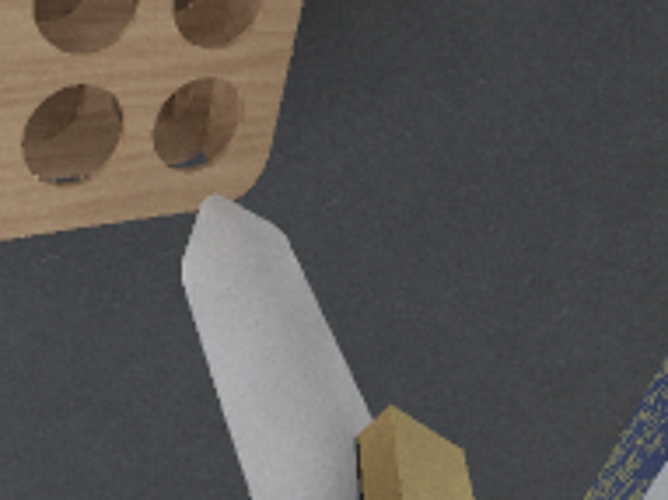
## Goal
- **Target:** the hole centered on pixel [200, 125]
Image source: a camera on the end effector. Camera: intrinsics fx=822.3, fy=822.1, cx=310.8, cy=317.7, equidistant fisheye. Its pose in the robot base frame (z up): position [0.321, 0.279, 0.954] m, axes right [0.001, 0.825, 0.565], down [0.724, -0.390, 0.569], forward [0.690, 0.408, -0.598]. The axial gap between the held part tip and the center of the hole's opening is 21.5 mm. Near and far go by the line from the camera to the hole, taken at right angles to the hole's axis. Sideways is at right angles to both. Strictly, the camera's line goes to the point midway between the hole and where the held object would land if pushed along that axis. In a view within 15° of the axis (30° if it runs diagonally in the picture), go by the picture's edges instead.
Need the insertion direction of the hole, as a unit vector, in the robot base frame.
[0.00, 0.00, -1.00]
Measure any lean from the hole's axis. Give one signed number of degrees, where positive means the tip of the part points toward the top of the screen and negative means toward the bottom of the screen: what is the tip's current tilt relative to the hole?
14
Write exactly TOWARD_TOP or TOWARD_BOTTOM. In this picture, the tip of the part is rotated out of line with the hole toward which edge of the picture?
TOWARD_TOP
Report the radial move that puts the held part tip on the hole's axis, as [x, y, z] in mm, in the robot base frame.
[-9.8, 8.5, 0.0]
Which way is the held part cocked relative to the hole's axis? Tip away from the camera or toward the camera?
Away
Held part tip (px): [213, 205]
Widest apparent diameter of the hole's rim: 105 px
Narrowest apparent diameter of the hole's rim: 81 px
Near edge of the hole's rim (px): [169, 96]
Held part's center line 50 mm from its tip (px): [268, 346]
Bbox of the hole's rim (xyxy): [152, 77, 244, 172]
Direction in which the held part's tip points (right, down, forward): [-0.31, -0.67, 0.67]
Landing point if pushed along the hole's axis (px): [175, 167]
